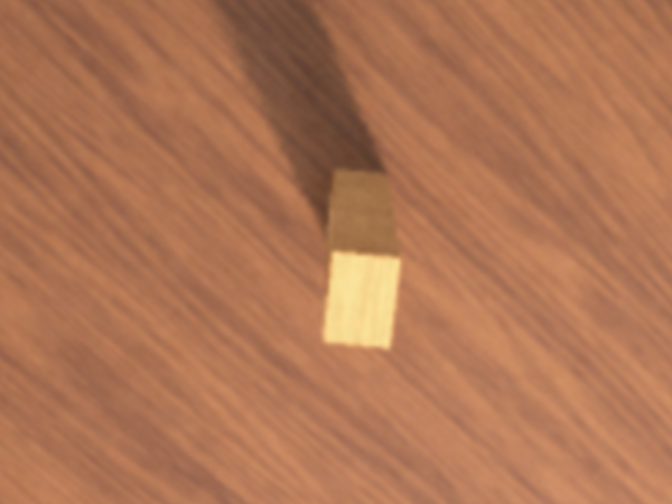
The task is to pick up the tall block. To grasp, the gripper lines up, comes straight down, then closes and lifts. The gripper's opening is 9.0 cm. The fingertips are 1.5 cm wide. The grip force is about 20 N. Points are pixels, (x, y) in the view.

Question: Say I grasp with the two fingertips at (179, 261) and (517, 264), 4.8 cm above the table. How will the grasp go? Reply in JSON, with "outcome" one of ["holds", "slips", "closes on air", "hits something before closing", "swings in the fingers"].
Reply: {"outcome": "holds"}
